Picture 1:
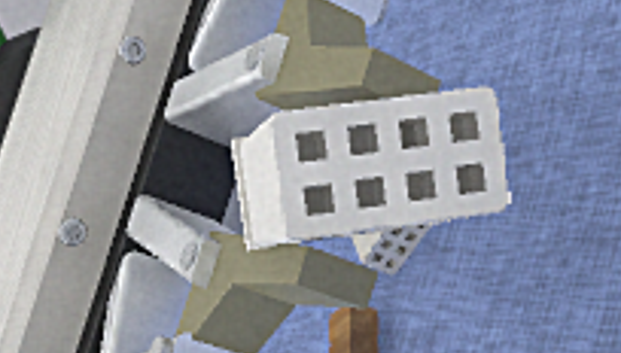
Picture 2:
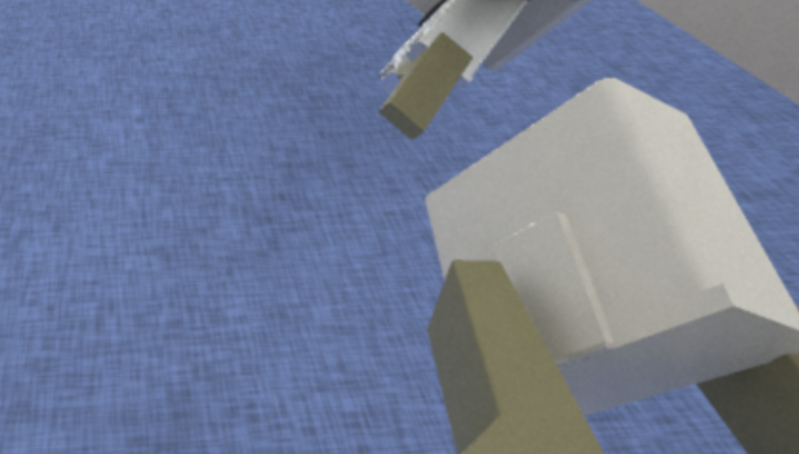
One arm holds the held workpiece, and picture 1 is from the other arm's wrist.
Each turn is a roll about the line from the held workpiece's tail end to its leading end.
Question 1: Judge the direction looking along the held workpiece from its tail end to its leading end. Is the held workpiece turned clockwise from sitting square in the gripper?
Yes
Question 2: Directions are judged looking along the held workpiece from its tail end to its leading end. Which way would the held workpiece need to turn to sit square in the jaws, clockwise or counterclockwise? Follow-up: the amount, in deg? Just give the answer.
26.6 degrees counterclockwise
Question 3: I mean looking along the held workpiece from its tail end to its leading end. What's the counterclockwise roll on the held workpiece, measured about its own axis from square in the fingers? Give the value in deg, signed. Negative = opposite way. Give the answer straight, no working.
-26.6
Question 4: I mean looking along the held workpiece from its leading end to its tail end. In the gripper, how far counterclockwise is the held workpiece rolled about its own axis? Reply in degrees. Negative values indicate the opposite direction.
26.6
